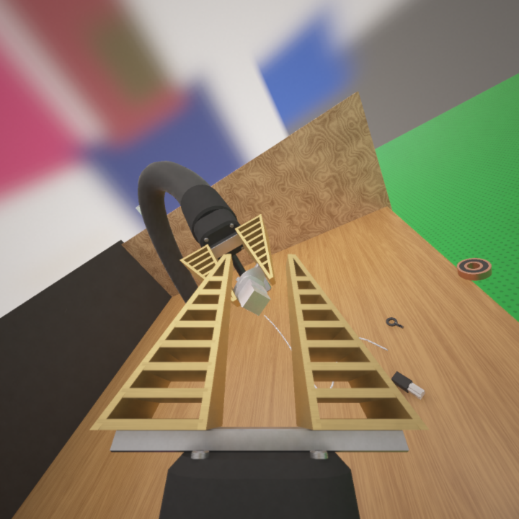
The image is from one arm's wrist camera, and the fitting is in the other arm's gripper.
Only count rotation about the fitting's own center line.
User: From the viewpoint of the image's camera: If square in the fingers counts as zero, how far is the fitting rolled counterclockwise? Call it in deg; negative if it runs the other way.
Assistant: 27

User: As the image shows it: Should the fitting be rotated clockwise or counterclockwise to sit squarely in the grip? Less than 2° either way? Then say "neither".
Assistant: clockwise

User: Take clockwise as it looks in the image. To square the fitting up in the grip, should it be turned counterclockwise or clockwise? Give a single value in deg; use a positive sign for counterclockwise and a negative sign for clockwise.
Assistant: -27

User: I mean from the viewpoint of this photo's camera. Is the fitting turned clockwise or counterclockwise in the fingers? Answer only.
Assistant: counterclockwise
